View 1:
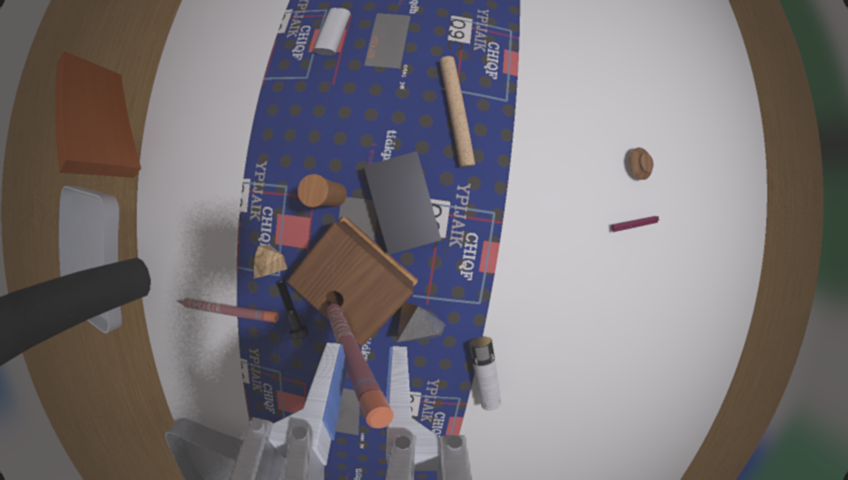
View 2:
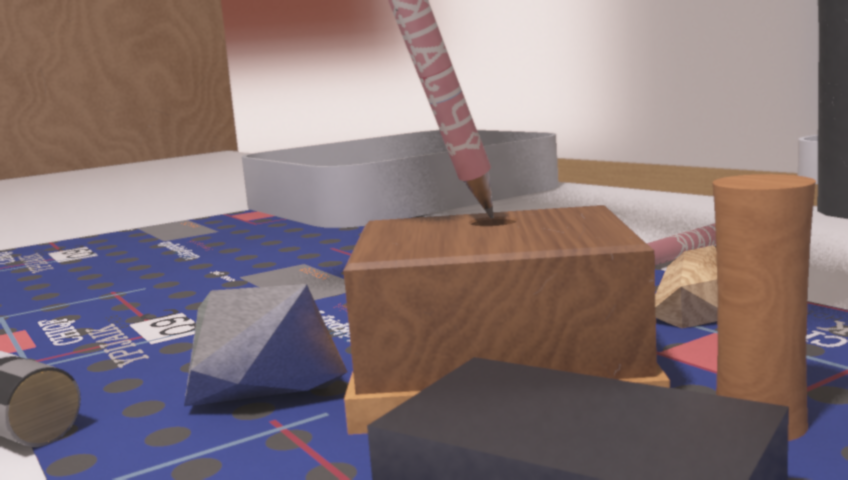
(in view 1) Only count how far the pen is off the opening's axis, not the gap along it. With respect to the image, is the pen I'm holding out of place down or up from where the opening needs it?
down
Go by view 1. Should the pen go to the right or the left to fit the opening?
It should go to the right.
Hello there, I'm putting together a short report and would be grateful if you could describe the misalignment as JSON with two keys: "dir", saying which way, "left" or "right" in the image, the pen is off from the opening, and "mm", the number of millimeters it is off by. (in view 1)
{"dir": "left", "mm": 2.1}
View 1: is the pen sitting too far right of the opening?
no
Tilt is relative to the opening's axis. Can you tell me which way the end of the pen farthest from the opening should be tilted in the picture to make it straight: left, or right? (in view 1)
Left
